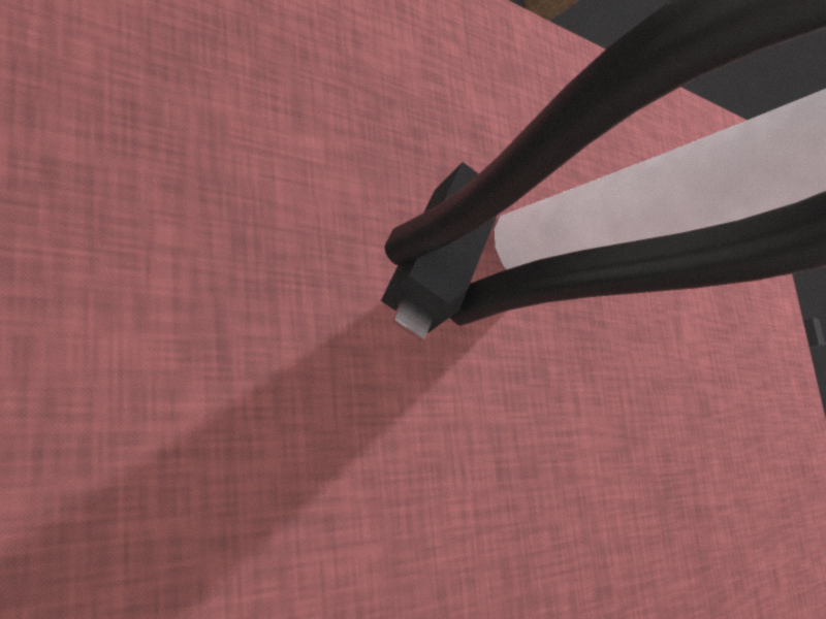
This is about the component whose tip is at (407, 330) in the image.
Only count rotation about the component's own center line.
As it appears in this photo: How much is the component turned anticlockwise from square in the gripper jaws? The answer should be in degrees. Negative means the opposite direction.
+14
